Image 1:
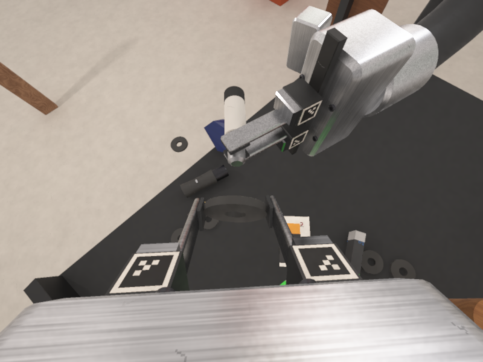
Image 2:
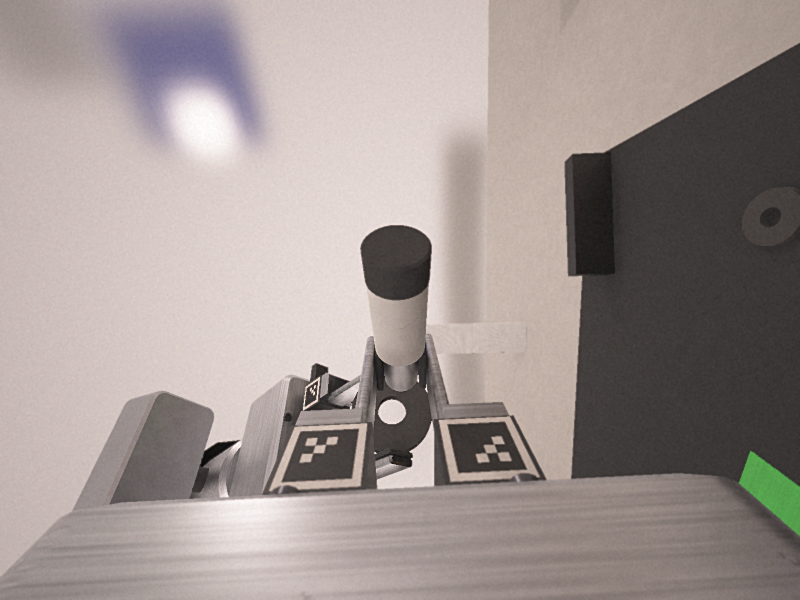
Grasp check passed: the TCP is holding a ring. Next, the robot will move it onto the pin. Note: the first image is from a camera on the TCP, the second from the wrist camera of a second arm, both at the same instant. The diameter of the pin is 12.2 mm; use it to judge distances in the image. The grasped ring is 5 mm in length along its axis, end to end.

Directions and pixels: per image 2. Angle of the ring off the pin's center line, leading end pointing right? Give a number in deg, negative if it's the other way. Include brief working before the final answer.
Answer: Leading end at (392, 409)
10 mm back along its center line: (391, 416)
If it were straight, that would be at (393, 418)
The difference has a component of 1.0 px left
At about 2.1 px/mm, that's 1.0 / 2.1 = 0.5 mm
Its rear end leans asin(0.5 / 10) = 3° that way, so its leading end points right
Final answer: 3
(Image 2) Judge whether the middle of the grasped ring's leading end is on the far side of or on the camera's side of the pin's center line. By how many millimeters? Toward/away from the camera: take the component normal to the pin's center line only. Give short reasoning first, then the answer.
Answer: Image 2: leading end at (392, 409), pin at (401, 378)
Image 1: leading end at (235, 206), pin at (236, 163)
Let g be the gap along the axis, d the offset away from image 2's camera, and s the offset to the right in image 2
s ≈ -4.7 mm
In image 2 it looks 13.5 mm out along the axis: 0.47 g - 0.88 d - 0.04 s = 13.5
In image 1 it looks 25.4 mm out along the axis: 0.88 g - 0.01 d + 0.48 s = 25.4
Solving: g = 31.4 mm, d = 1.7 mm
Final answer: 1.7 mm to the far side
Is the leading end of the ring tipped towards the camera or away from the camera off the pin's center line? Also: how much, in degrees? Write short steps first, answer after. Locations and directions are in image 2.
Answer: Leading end at (392, 409)
10 mm back along its center line: (391, 416)
If it were straight, that would be at (393, 418)
The difference has a component of 1.7 px away from the camera
At about 2.06 px/mm, that's 1.7 / 2.06 = 0.8 mm
Its rear end leans asin(0.8 / 10) = 5° that way, so its leading end points towards the camera
Final answer: 5 degrees towards
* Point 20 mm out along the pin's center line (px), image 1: (238, 191)
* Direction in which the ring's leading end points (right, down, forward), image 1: [0.03, -0.91, 0.42]
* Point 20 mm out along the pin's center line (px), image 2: (402, 401)
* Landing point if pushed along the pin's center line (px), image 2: (388, 375)
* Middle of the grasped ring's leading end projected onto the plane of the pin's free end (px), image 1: (234, 160)
